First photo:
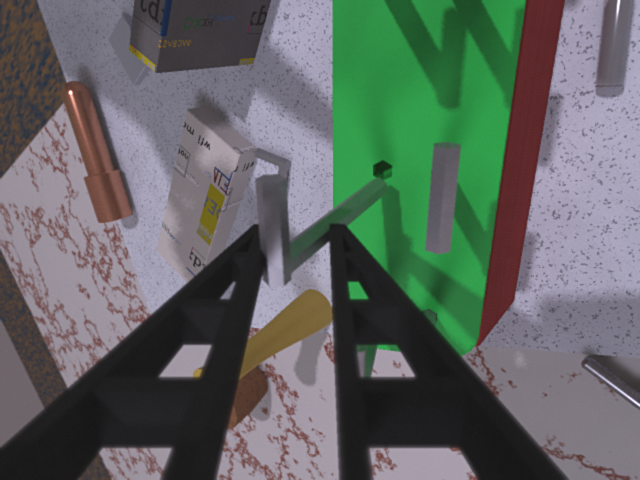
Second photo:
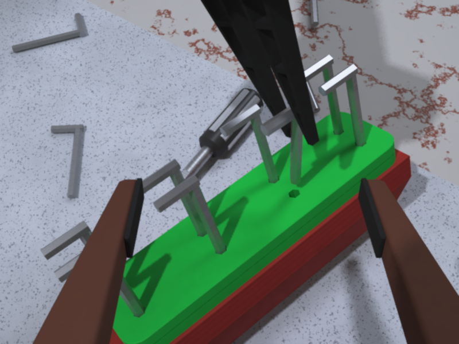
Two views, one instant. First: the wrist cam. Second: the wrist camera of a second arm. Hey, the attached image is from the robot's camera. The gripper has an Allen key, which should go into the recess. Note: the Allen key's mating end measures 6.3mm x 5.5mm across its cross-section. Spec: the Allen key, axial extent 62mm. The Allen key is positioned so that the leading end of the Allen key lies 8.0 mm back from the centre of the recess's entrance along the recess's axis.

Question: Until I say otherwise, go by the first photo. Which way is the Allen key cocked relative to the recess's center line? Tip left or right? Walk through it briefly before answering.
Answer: Tip at (379, 186)
50 mm back along its center line: (296, 251)
If it were straight, that would be at (351, 253)
The difference has a component of 52.2 px left
At about 4.39 px/mm, that's 52.2 / 4.39 = 11.9 mm
Its rear end leans asin(11.9 / 50) = 14° that way, so its tip points right
So: Right
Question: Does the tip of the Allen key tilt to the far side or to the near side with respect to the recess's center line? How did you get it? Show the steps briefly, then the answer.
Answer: Tip at (379, 186)
50 mm back along its center line: (296, 251)
If it were straight, that would be at (351, 253)
The difference has a component of 24.0 px to the far side
At about 3.88 px/mm, that's 24.0 / 3.88 = 6.2 mm
Its rear end leans asin(6.2 / 50) = 7° that way, so its tip points to the near side
So: Near side
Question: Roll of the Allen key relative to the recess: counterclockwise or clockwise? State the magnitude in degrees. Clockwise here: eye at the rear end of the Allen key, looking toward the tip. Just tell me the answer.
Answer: 0°
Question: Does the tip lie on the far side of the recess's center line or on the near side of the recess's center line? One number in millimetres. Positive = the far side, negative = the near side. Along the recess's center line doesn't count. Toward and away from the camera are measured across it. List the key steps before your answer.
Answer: The first photo: tip at (379, 186), recess at (382, 170)
The second photo: tip at (295, 180), recess at (294, 193)
Let g be the gap along the axis, d the offset away from the first photo's camera, and s the offset to the right in the first photo
s ≈ 0.9 mm
In the first photo it looks 4.9 mm out along the axis: 0.29 g + 0.96 d - 0.01 s = 4.9
In the second photo it looks 6.7 mm out along the axis: 0.71 g + 0.13 d + 0.69 s = 6.7
Solving: g = 8.1 mm, d = 2.7 mm
So: 2.7
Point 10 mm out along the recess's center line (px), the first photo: (378, 179)
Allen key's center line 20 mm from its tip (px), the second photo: (295, 158)
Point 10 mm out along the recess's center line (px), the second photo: (290, 181)
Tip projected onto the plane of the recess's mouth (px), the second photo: (297, 190)
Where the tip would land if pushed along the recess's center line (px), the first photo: (382, 179)
